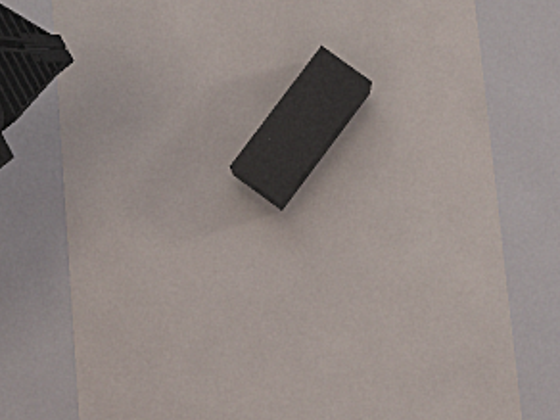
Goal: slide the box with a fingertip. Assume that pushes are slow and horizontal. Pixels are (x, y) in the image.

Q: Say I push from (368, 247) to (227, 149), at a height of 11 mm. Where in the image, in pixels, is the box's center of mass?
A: (301, 129)

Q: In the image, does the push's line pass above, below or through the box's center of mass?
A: Below it

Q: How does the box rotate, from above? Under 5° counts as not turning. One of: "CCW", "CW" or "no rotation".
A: CW
